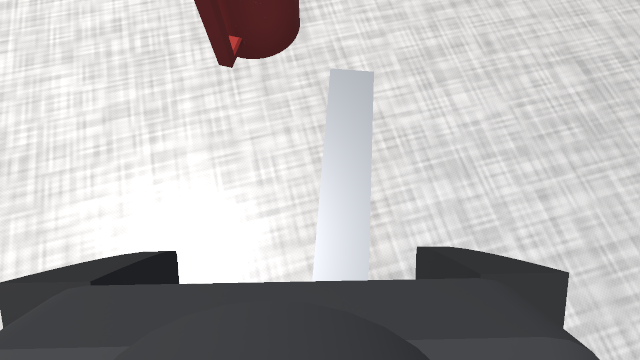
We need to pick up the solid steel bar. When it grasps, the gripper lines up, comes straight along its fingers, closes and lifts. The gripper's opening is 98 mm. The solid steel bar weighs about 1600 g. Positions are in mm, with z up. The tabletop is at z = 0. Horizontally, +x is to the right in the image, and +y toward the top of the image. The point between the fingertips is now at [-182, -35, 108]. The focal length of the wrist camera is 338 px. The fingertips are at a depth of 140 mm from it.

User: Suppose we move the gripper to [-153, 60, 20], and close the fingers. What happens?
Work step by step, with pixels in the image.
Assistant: Open fingertips: [280, 155] and [409, 154]
Their height above the table: 20 mm
Way in: clear.
The fingers overlap it by 13 mm from their tips.
Width at the pads: 38 mm
Once gripped, the pads press on it about 5° from head-on.
Weight: about 1600 g
Center of mass: [343, 197]
That's more twist than the pads can resist.
Answer: It swings in the fingers, since they grip too far from its center of mass.

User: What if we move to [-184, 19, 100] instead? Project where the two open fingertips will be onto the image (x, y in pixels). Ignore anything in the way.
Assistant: [198, 160] and [396, 158]

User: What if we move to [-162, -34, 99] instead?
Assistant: [233, 271] and [455, 267]

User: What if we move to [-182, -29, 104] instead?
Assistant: [184, 256] and [411, 252]

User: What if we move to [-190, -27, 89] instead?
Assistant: [179, 257] and [386, 253]

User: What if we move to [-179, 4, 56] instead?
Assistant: [226, 214] and [390, 211]

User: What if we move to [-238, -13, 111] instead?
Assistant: [51, 217] and [283, 213]

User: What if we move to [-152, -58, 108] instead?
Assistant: [248, 332] and [499, 326]
